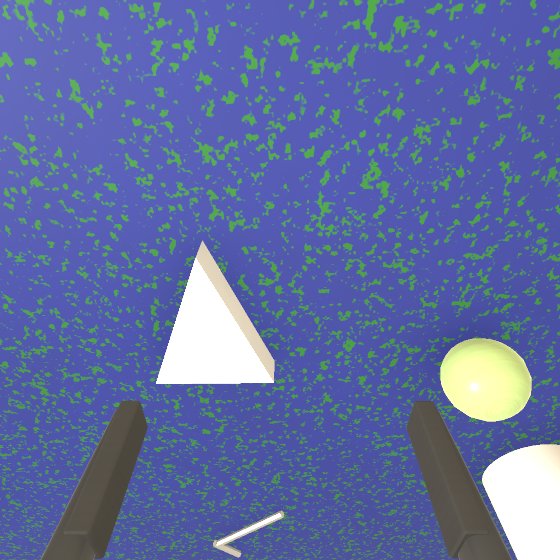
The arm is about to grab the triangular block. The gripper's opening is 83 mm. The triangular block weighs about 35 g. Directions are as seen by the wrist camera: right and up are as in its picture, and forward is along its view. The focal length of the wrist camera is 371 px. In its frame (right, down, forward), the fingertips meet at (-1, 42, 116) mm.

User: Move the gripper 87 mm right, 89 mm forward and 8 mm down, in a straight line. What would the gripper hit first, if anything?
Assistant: The ball

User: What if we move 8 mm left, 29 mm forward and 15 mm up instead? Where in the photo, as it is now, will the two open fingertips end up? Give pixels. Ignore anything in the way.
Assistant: (151, 349) and (363, 349)

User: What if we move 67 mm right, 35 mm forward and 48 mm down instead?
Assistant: (341, 502) and (545, 502)

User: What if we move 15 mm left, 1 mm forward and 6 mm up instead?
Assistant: (98, 393) and (361, 393)

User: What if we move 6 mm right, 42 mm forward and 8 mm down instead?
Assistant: (195, 397) and (390, 398)

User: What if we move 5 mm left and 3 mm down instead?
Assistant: (127, 425) and (392, 425)

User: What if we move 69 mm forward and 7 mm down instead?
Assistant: (195, 378) and (361, 378)
